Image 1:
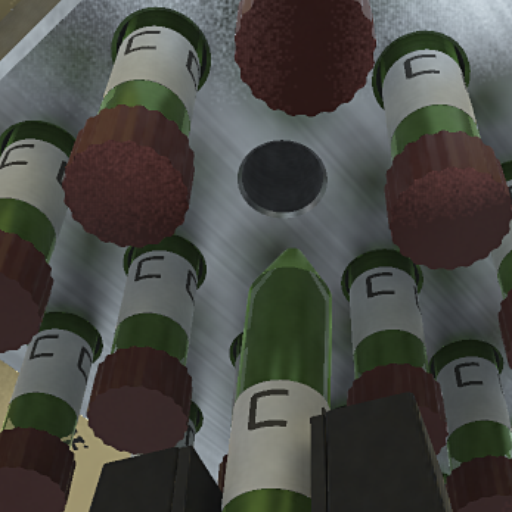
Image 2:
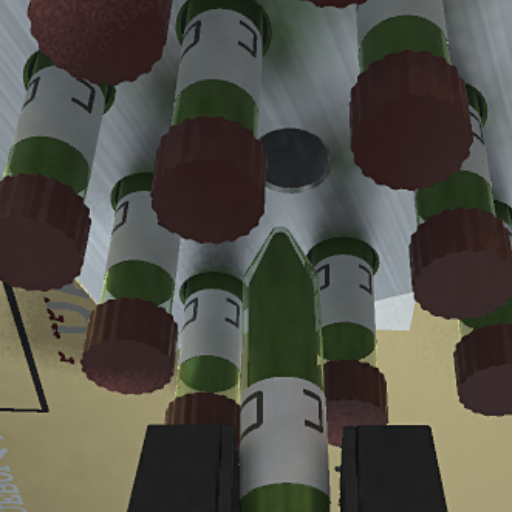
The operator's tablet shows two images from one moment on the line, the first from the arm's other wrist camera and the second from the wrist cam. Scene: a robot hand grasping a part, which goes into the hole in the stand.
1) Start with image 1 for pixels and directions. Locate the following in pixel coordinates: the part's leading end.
(292, 255)
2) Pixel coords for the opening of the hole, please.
(282, 180)
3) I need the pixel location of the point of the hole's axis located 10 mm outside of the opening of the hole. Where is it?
(281, 227)
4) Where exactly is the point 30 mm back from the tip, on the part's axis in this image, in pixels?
(279, 458)
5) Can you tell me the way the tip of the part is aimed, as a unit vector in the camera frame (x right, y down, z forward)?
[0.04, -0.69, 0.72]
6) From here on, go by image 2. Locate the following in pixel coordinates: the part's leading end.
(280, 232)
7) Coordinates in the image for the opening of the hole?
(290, 161)
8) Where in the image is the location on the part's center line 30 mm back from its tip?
(283, 444)
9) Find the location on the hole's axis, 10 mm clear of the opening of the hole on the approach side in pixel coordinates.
(289, 215)
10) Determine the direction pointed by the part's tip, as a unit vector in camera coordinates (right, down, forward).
[-0.03, -0.81, 0.58]
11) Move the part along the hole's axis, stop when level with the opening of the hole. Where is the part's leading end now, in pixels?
(282, 154)
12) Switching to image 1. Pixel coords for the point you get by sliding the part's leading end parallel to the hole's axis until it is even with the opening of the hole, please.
(293, 187)
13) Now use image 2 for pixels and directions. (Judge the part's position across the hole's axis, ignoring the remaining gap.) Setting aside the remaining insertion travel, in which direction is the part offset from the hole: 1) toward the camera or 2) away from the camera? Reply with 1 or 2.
1
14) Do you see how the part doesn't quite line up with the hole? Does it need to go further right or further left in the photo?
It needs to go further right.
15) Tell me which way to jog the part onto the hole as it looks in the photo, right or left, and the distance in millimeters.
Right, 1 millimeter
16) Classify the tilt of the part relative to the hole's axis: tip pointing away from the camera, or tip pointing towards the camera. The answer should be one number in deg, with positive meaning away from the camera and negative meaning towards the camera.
0
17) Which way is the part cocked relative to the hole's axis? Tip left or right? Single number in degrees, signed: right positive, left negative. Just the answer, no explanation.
-2
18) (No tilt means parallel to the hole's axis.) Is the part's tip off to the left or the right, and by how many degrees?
The left, 2°
